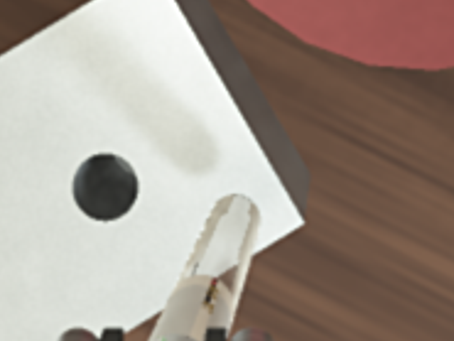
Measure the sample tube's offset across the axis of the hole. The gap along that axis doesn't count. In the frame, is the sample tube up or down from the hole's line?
It's down from the line in the frame.

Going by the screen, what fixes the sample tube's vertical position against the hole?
Bring it higher

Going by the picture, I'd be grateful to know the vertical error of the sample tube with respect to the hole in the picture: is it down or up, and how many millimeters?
Down, 2.1 mm

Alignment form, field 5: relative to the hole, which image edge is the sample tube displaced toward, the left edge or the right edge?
Right edge

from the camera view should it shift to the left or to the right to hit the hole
to the left

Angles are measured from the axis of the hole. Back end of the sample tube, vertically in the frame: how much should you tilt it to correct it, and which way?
2°, up

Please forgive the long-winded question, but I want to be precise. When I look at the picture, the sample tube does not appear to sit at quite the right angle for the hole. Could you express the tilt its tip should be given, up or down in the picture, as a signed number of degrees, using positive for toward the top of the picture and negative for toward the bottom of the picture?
-2°
